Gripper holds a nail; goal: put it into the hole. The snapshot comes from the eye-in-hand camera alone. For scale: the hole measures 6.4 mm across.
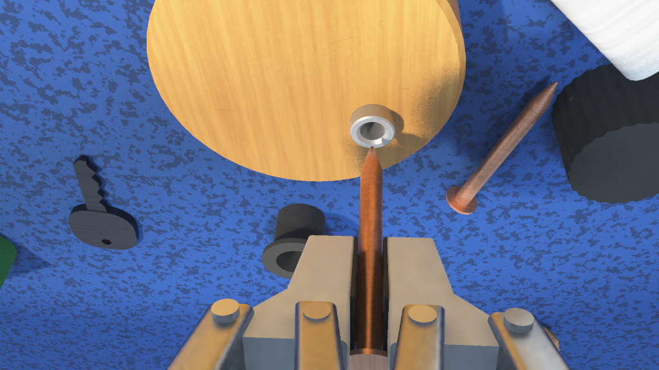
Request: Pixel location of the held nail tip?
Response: (372, 147)
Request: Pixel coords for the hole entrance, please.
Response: (372, 133)
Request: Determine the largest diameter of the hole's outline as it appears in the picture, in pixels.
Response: 25
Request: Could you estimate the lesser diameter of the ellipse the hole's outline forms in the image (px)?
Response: 18
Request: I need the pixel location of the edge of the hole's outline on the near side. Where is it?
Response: (372, 124)
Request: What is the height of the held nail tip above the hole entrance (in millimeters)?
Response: 4.1
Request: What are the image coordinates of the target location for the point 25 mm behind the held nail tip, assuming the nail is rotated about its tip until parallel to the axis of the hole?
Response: (370, 228)
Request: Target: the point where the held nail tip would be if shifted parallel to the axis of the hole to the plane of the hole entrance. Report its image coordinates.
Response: (372, 135)
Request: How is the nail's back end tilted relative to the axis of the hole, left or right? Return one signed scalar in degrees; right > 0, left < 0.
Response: 0
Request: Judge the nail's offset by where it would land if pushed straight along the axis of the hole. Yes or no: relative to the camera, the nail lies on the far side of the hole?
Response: Yes
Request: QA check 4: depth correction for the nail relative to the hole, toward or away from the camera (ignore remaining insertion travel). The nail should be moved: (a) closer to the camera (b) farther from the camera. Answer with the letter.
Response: a
